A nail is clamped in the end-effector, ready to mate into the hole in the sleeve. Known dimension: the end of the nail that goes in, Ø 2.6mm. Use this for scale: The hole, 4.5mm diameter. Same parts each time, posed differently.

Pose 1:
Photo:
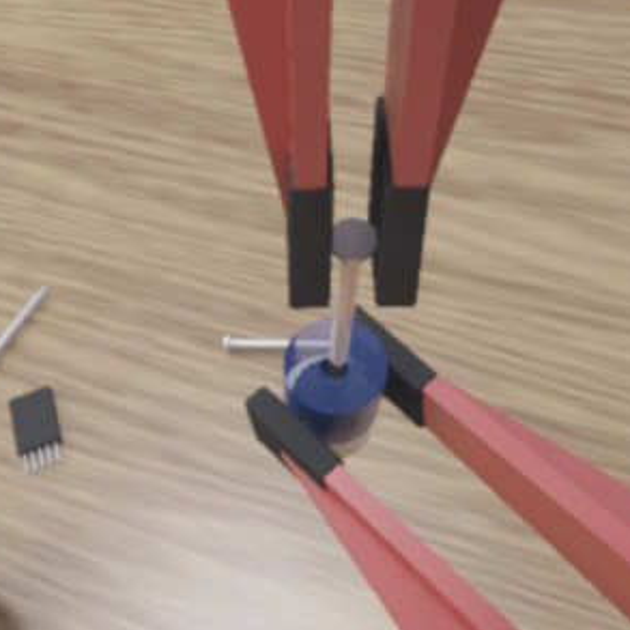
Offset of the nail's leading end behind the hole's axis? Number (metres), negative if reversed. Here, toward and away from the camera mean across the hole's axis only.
-0.0065
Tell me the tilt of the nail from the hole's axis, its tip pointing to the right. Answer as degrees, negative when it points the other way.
0
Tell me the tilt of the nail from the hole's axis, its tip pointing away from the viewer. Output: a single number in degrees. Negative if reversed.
0
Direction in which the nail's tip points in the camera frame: [0.02, 0.37, 0.93]

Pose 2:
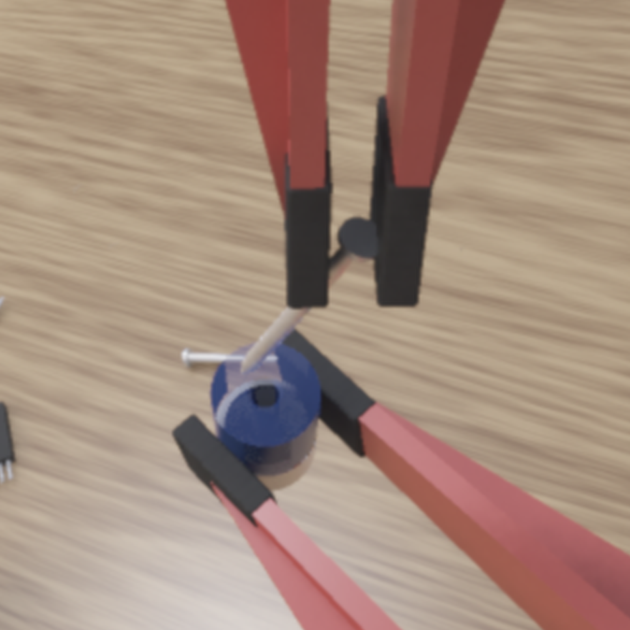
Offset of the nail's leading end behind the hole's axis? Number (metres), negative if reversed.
0.0002
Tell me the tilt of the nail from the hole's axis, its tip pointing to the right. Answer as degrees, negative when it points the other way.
-21
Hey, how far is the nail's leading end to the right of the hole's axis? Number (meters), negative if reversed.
-0.0034
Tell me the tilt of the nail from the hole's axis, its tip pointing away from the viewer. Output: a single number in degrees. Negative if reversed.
-2
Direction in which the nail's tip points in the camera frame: [-0.34, 0.40, 0.85]

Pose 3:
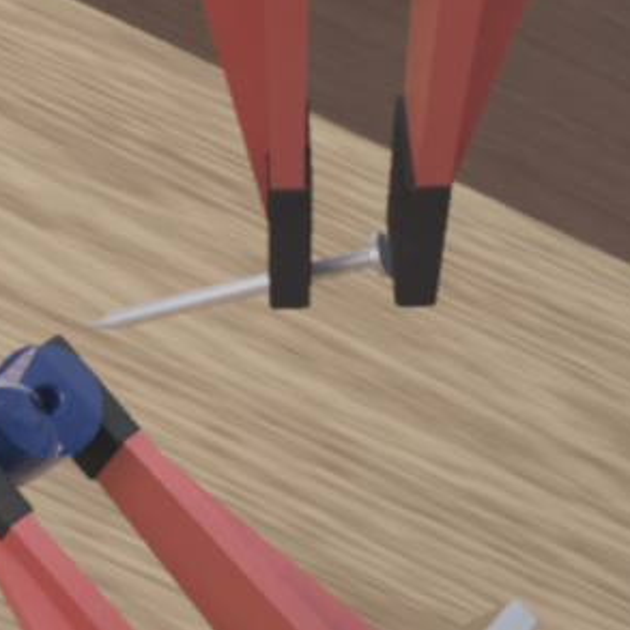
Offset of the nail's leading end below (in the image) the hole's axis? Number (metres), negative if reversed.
-0.0058
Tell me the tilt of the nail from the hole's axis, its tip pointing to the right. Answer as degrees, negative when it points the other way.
-32
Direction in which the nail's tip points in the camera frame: [-0.89, 0.20, 0.41]

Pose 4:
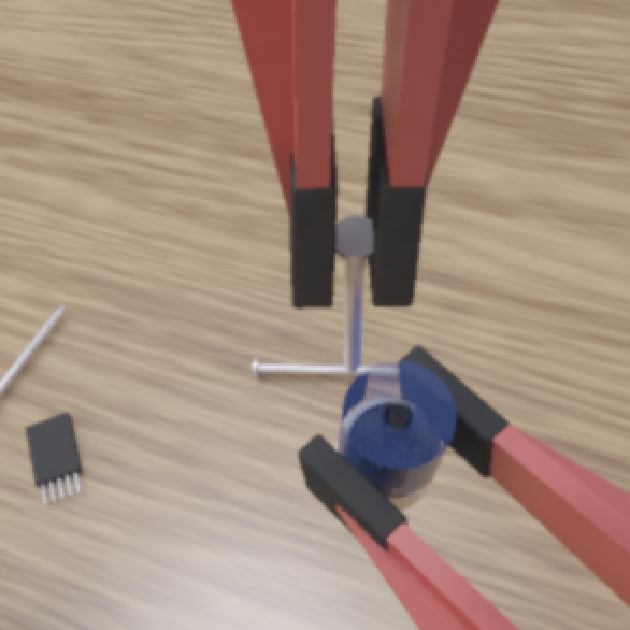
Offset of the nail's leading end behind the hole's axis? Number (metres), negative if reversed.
0.0037
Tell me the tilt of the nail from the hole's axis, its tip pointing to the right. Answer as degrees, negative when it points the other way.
3
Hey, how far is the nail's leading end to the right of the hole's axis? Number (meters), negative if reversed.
-0.0083
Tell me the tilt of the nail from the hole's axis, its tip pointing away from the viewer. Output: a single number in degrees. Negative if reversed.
-1
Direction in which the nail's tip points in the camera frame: [0.07, 0.40, 0.91]

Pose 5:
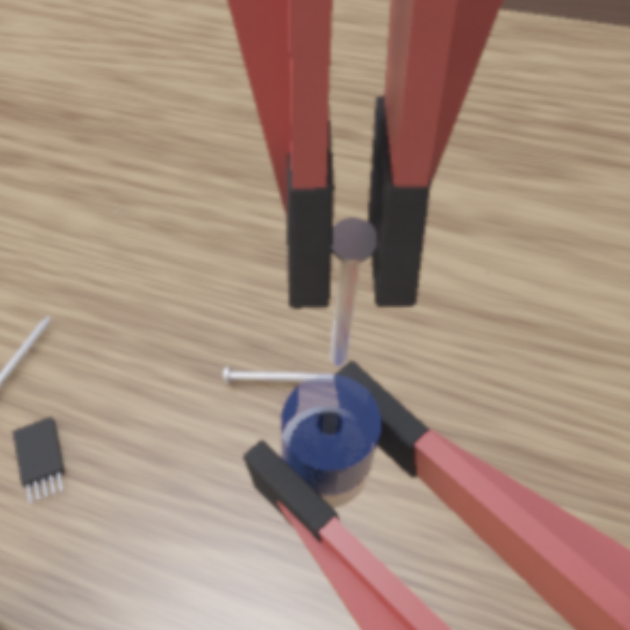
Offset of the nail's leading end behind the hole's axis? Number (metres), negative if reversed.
0.0000
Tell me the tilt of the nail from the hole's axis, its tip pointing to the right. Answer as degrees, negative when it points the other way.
0
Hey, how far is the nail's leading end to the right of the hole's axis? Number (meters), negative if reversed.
0.0000
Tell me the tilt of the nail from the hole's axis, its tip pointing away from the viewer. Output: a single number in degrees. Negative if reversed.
0
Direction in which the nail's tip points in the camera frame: [0.02, 0.37, 0.93]
